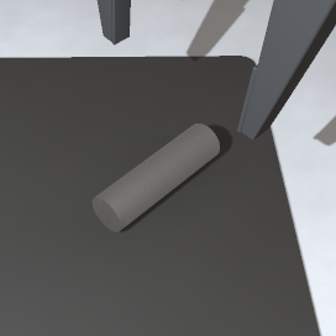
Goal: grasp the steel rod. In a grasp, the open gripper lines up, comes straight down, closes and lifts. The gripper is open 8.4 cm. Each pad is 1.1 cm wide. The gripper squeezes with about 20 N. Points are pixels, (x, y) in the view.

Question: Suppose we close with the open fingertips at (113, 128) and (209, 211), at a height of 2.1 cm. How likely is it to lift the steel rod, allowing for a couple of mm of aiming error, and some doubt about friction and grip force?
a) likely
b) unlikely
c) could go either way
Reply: c
